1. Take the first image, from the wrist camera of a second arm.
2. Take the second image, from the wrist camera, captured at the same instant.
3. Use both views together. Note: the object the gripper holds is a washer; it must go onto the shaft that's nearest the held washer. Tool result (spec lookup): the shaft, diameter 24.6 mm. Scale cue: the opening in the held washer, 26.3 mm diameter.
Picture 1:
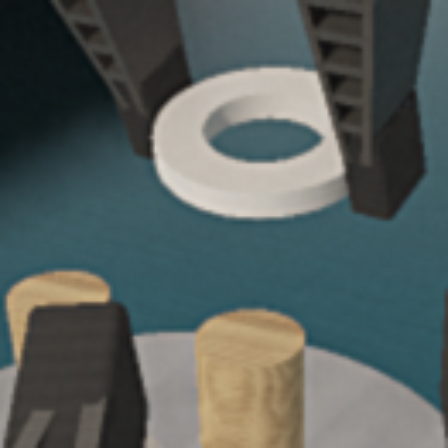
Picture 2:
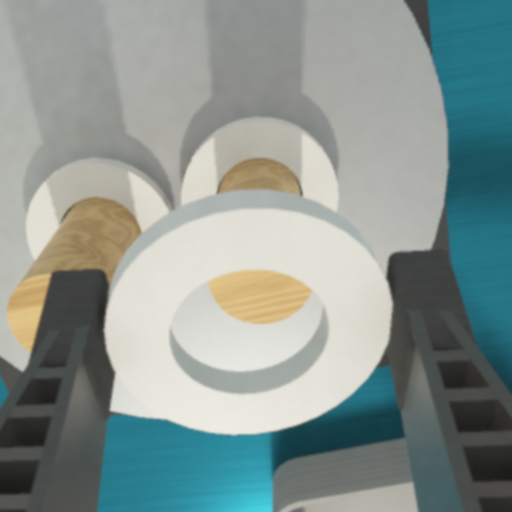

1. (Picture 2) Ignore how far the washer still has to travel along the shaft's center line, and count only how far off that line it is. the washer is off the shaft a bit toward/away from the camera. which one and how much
toward, 11 mm

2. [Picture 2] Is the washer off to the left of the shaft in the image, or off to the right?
It's off to the left.

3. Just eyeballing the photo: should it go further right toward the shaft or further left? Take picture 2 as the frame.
It should go further right.

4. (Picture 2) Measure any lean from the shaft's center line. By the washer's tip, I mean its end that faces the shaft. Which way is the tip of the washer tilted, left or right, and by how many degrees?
Left, 6 degrees

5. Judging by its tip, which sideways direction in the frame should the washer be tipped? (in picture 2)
Right

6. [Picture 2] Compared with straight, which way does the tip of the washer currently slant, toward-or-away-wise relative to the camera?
Toward the camera

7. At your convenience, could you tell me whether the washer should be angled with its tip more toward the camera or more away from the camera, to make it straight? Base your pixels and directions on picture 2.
Away
